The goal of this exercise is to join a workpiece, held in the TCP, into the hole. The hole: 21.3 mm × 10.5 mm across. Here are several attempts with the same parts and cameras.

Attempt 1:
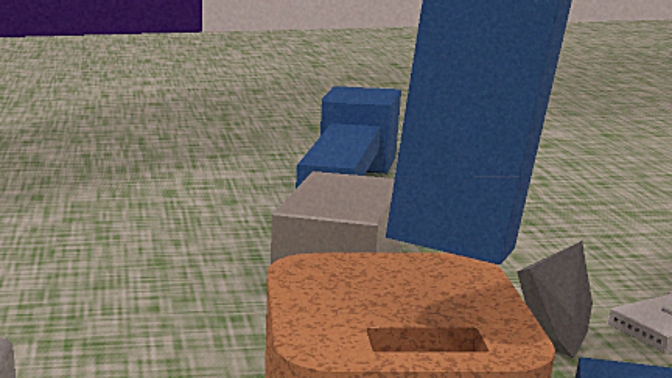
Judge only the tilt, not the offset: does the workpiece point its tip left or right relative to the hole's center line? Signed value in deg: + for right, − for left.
-3.9

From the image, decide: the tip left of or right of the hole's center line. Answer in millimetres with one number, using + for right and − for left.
2.2

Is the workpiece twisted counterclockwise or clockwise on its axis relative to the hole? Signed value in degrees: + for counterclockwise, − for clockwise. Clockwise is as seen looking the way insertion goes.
-29.2

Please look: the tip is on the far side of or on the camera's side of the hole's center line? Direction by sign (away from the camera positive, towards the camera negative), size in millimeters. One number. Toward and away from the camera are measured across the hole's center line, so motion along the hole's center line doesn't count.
1.6

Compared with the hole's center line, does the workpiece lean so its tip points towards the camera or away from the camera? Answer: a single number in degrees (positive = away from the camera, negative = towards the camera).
0.5
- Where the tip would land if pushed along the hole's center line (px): [438, 337]
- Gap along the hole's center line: 18.8 mm

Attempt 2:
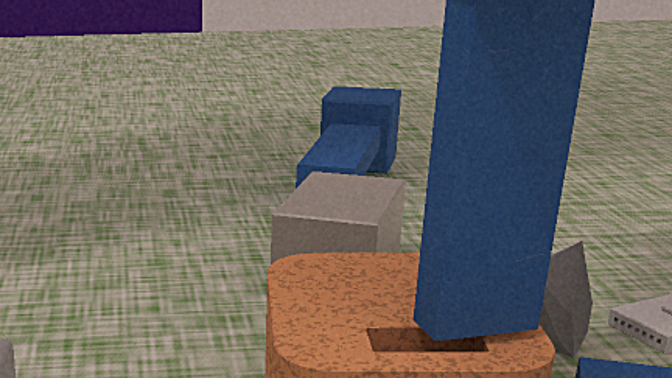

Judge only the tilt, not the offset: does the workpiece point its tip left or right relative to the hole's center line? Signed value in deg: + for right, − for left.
0.1

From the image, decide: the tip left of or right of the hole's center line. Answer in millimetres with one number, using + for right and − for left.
8.5

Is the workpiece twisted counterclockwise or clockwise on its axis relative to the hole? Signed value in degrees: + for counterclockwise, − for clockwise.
14.2

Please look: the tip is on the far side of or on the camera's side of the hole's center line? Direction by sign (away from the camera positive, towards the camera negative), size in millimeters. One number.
5.0

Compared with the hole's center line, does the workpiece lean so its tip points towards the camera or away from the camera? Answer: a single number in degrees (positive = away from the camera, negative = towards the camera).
-0.3
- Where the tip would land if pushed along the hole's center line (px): [473, 333]
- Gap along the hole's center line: 2.0 mm

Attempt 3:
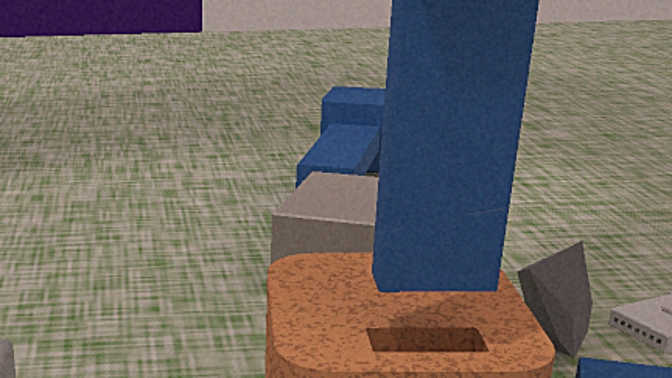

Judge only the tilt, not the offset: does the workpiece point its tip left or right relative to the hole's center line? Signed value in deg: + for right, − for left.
0.2

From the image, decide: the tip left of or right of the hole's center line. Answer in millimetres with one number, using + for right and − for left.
0.0

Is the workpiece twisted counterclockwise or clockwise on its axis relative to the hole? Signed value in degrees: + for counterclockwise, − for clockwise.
0.0

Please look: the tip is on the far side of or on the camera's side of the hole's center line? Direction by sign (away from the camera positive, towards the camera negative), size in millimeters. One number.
0.1

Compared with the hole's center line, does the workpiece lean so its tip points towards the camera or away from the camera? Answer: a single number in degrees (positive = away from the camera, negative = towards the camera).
0.1
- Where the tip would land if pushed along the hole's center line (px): [426, 339]
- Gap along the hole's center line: 11.8 mm

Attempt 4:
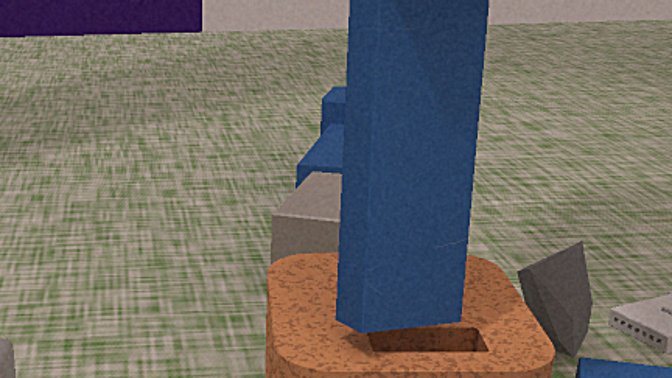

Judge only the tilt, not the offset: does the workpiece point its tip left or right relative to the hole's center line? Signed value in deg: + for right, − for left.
1.7

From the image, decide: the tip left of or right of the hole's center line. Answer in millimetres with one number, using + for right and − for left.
-5.5

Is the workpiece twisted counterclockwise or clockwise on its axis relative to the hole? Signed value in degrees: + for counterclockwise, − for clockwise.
22.1

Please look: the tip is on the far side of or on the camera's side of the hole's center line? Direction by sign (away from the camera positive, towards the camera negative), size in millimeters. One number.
-2.1

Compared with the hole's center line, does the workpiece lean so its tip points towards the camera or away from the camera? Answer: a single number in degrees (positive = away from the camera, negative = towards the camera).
-9.7
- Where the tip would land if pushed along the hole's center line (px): [395, 341]
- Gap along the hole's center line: 4.3 mm

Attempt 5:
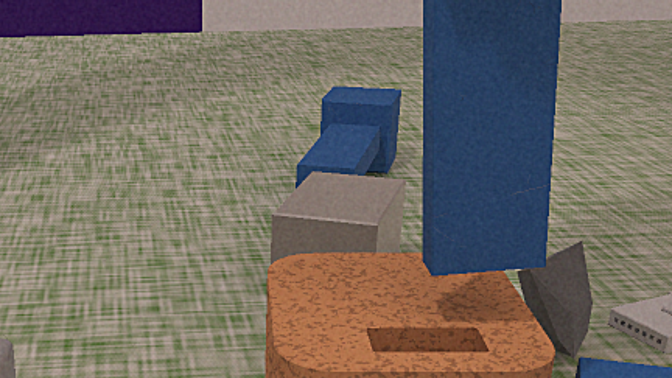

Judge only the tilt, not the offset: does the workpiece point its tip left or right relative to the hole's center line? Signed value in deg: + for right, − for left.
5.5

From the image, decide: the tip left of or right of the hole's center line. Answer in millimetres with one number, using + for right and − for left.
8.5

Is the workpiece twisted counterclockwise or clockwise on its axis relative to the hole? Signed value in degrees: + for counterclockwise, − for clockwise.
0.2

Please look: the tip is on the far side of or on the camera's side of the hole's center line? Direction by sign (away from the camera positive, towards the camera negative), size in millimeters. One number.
12.2

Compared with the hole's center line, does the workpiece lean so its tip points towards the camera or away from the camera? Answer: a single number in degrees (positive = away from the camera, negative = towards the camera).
-2.5
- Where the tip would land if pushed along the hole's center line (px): [474, 318]
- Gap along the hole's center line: 11.4 mm

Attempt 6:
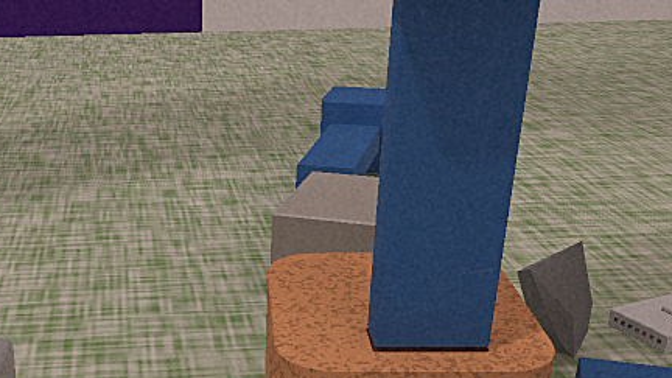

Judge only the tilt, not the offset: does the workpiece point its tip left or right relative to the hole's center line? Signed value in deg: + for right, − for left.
0.0

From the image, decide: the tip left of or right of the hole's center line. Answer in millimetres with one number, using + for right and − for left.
0.0

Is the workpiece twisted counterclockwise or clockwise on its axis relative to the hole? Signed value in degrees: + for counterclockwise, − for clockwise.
0.0

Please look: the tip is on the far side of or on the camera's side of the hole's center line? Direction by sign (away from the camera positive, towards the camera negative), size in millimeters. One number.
0.0

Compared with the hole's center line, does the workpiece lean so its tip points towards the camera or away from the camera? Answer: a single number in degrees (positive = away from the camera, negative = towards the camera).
0.0
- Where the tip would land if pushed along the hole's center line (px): [426, 339]
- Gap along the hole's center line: 1.0 mm

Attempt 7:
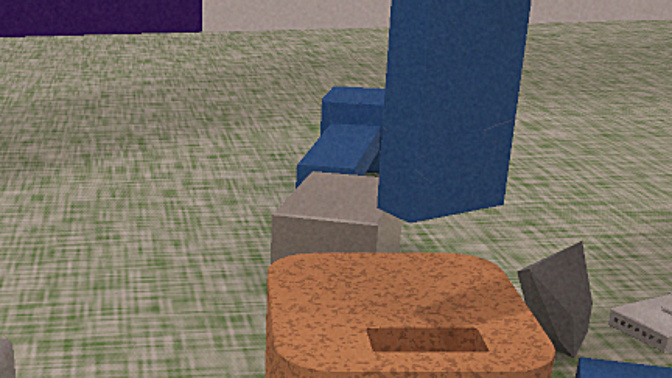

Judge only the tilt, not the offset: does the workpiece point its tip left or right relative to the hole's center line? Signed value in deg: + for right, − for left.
0.5

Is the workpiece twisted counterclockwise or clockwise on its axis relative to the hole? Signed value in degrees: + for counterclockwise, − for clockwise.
27.3

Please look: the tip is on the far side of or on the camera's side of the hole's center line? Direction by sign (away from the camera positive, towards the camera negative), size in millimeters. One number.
5.3
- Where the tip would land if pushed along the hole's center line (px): [426, 327]
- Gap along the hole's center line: 24.2 mm

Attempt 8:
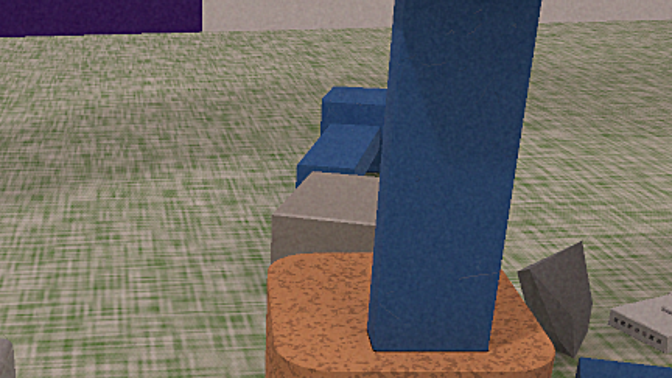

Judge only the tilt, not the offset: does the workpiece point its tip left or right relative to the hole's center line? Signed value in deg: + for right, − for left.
-0.3

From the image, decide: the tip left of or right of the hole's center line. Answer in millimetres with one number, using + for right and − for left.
0.0

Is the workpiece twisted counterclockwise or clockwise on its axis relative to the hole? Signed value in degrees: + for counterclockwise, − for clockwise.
0.0

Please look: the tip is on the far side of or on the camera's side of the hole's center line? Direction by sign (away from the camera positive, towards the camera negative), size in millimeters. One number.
0.0

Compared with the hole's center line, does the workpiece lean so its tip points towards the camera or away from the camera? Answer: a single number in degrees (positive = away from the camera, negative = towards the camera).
-0.2
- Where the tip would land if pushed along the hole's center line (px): [425, 339]
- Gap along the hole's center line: 0.2 mm
